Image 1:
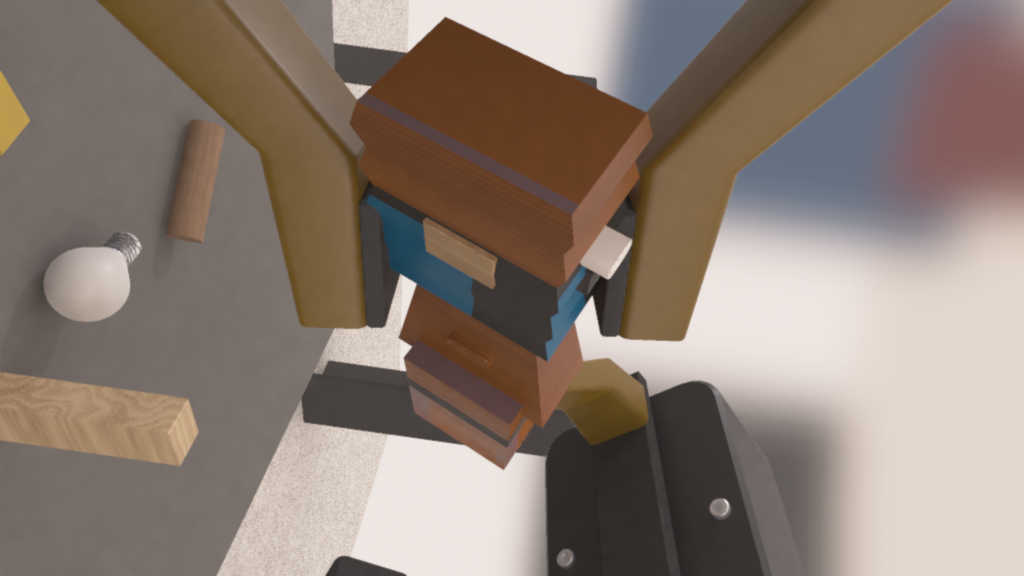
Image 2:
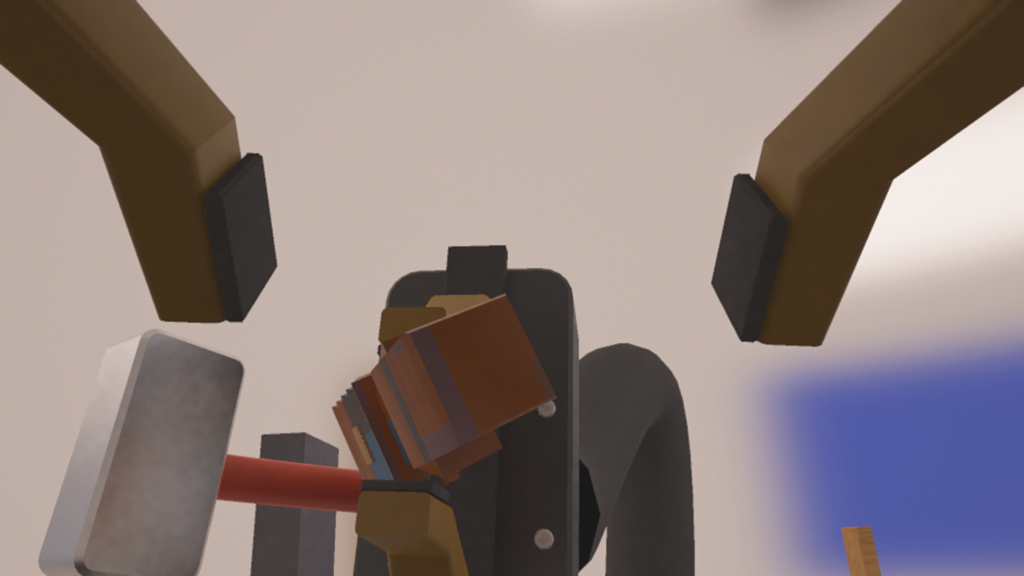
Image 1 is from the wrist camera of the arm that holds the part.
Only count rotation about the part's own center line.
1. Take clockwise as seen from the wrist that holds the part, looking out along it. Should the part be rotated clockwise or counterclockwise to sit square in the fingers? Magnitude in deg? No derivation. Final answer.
counterclockwise, 31°
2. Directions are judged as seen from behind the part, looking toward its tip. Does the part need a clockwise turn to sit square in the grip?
no
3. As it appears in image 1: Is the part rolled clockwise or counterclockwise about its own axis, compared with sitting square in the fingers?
clockwise
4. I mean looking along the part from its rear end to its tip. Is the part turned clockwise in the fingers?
yes
